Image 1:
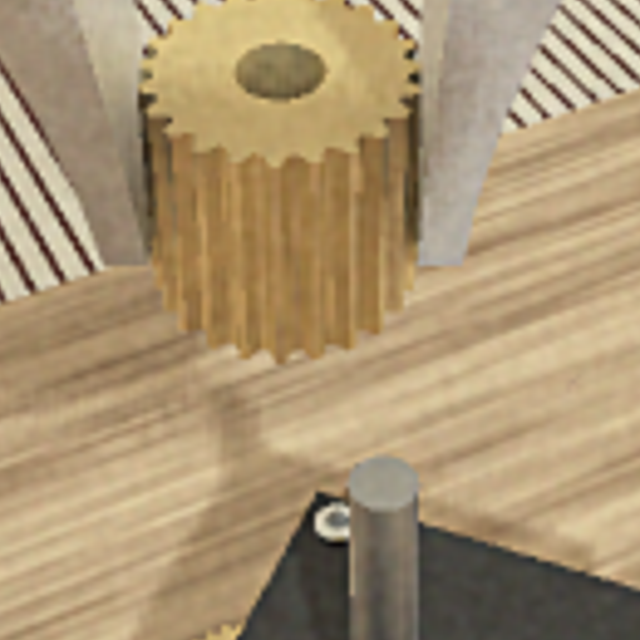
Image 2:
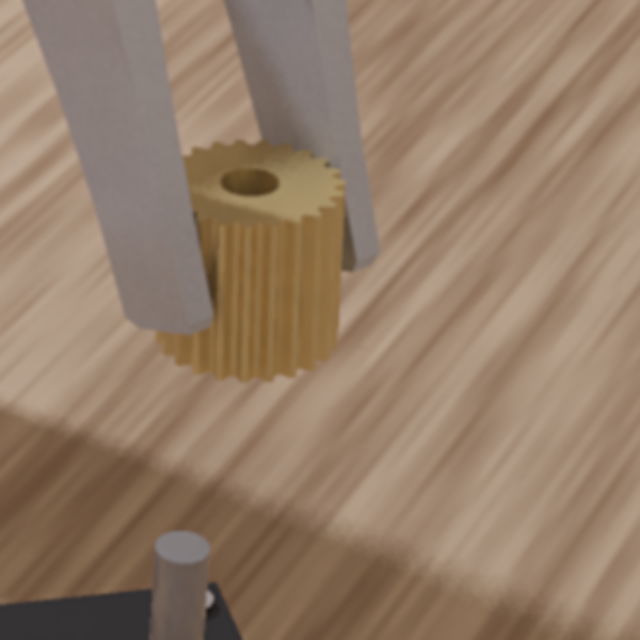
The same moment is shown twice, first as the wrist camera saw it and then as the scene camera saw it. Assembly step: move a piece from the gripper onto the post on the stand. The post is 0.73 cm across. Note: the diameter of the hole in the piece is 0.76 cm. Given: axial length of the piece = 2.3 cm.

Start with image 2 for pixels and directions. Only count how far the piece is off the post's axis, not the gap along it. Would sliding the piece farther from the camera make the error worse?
Yes
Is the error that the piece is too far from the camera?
Yes
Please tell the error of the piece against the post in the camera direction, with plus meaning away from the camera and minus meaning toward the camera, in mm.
+6.1 mm
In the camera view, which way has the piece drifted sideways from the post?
To the right
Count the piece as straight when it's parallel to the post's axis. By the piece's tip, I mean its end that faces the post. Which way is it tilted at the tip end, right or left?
right
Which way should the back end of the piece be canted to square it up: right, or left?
It should be canted right.
